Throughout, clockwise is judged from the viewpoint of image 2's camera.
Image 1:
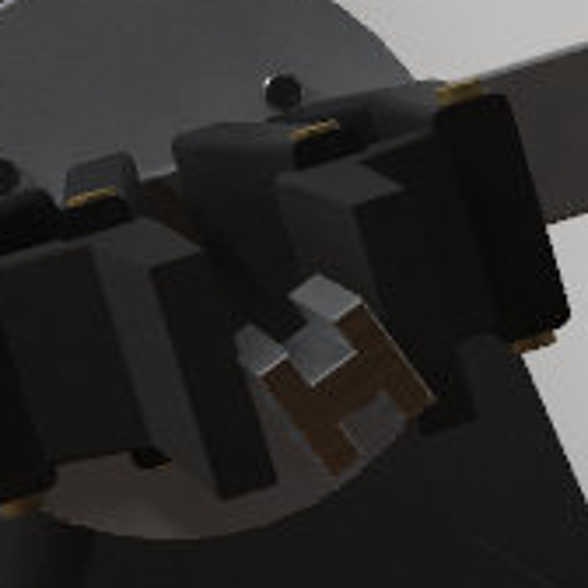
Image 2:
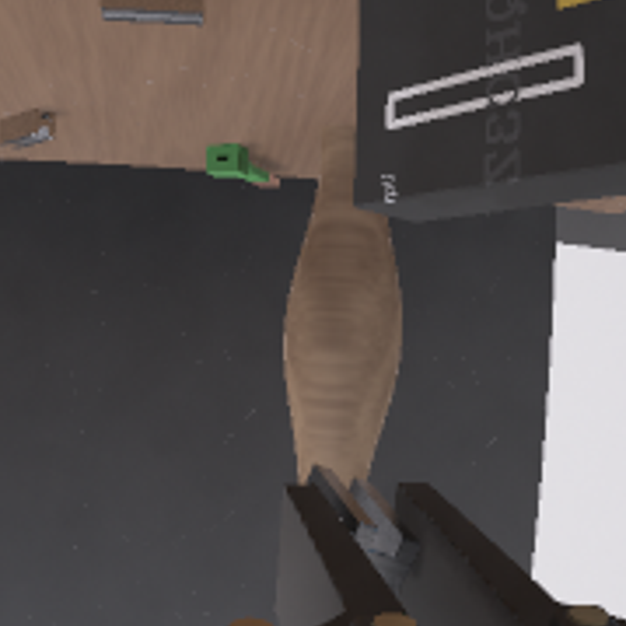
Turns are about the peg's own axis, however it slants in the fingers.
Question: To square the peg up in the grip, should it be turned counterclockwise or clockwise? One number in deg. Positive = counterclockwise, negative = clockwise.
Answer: +19

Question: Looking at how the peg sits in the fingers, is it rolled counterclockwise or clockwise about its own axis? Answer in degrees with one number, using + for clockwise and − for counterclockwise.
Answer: +19
